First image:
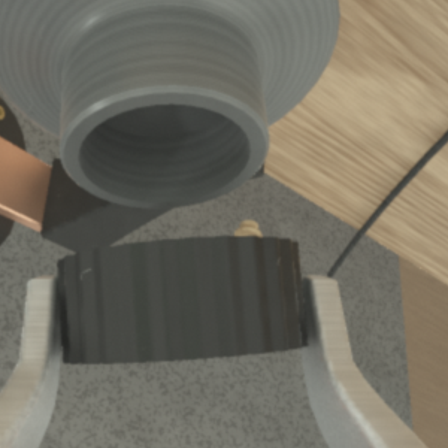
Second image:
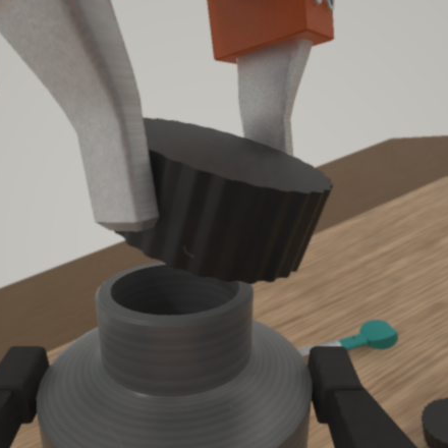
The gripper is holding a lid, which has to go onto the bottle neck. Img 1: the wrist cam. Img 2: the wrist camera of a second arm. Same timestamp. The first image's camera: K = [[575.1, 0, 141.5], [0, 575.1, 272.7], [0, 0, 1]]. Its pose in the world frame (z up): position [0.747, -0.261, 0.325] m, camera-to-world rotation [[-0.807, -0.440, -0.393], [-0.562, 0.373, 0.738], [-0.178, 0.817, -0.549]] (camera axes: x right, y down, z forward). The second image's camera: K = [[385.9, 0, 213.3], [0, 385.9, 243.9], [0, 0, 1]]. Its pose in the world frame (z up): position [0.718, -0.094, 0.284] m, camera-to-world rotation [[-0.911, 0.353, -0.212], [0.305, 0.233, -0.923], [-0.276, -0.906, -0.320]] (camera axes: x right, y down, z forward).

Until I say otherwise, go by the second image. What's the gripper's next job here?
Tilt the lid's rear end 15° left and 10° away from the camera, pivoting on its leading end. Shift the lid 8 mm left and 4 mm away from the camera. Then slide it straight on.
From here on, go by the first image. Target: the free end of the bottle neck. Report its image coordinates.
[164, 159]
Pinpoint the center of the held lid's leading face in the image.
[176, 255]
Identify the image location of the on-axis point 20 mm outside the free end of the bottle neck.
[168, 252]
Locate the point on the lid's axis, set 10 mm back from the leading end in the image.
[180, 305]
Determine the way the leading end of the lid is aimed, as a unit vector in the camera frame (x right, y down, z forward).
[-0.07, -0.99, 0.09]
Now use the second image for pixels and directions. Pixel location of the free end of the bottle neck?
[175, 285]
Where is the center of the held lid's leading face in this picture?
[206, 227]
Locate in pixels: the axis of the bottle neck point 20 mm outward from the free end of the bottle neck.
[173, 211]
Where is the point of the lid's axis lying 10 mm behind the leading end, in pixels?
[217, 189]
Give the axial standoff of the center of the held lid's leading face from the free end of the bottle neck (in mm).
17
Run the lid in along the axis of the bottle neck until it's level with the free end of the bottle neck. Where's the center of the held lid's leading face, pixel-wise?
[207, 291]
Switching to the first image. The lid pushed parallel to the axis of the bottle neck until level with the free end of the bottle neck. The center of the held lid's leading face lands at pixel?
[172, 183]
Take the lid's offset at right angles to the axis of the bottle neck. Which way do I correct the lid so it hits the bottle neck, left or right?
left
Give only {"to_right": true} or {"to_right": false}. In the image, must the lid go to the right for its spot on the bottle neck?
{"to_right": false}
